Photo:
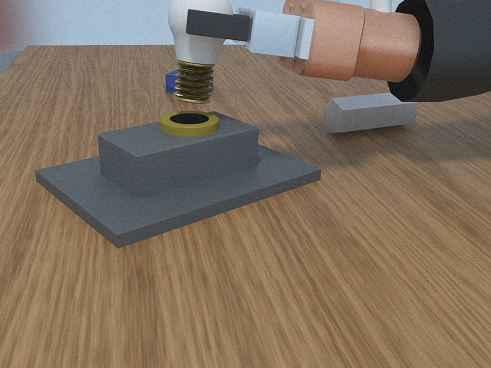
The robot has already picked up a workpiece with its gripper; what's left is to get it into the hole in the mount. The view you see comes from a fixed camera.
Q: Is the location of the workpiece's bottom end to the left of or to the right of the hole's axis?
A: right
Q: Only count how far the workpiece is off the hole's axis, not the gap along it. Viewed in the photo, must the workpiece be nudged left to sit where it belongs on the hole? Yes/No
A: Yes
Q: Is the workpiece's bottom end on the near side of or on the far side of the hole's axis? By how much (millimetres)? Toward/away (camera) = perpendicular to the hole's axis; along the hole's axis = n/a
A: Hard to tell from this view: probably between 1.0 mm to the near side and 10.0 mm to the far side. I'd look again from closer, or from another side.
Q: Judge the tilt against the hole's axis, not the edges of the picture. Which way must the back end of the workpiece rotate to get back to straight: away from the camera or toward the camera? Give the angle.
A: Toward the camera, 4°
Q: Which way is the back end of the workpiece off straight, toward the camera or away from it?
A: Away from the camera, by 4°.
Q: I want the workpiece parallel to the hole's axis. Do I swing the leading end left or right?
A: right
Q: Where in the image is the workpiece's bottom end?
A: (192, 99)
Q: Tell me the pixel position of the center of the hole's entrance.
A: (189, 118)
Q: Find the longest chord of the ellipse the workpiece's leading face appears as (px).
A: 35 px
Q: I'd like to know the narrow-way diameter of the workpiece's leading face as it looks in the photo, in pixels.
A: 6 px
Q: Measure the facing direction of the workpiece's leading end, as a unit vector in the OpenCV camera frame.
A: [-0.14, 0.94, 0.31]
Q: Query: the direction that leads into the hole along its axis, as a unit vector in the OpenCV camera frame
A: [-0.03, 0.92, 0.40]
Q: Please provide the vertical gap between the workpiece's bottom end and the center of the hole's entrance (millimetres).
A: 11.4 mm
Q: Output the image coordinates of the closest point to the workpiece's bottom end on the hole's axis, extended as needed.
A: (189, 102)
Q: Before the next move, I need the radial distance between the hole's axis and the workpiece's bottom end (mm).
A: 6.0 mm
